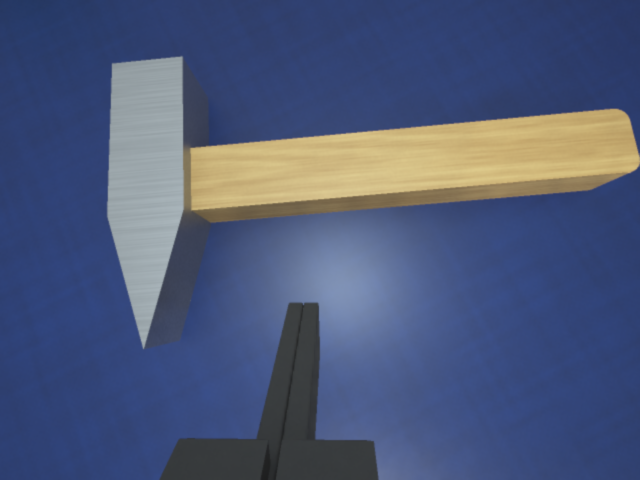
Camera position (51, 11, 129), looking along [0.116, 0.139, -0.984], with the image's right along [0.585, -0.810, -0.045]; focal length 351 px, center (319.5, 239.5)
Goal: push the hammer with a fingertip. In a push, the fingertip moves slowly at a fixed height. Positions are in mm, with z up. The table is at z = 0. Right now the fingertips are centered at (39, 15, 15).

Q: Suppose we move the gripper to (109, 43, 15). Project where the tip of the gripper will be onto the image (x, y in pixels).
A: (357, 111)

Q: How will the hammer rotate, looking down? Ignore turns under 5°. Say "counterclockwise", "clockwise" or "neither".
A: counterclockwise

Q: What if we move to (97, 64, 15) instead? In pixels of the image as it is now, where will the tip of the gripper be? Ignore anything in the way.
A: (291, 107)

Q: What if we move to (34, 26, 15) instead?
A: (267, 318)

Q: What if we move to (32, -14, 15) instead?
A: (366, 402)

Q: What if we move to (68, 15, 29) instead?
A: (360, 245)

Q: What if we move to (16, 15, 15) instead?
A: (260, 389)

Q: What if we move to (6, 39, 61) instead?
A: (81, 410)
